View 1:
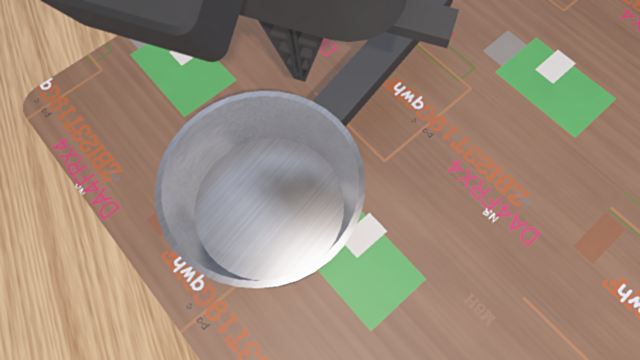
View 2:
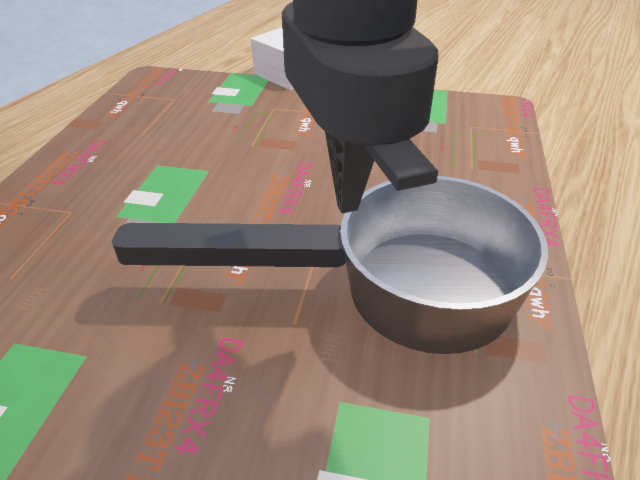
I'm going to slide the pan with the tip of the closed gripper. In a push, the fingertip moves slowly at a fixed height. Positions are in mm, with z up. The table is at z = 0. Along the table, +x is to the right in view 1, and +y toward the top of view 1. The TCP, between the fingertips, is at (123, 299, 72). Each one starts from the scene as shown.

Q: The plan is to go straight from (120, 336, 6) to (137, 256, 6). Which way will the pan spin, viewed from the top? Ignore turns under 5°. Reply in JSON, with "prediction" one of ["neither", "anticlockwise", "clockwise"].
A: {"prediction": "clockwise"}

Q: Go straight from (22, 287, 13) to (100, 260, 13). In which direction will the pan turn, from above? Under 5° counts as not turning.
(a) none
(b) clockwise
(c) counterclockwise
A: a

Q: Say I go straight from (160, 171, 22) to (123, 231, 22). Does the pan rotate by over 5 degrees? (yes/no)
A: no

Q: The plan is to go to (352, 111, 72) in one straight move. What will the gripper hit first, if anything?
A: Nothing

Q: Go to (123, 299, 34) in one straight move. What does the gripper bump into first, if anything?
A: The pan
